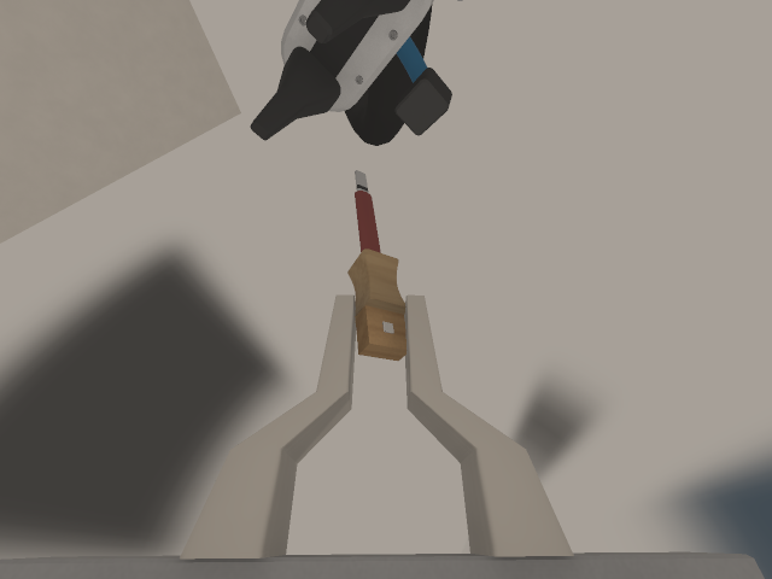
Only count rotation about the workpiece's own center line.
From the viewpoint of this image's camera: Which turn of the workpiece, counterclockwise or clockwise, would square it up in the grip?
Counterclockwise

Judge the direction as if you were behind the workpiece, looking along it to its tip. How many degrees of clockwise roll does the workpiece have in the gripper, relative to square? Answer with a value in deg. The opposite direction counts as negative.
30

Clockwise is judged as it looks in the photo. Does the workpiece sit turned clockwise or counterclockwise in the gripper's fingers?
Clockwise
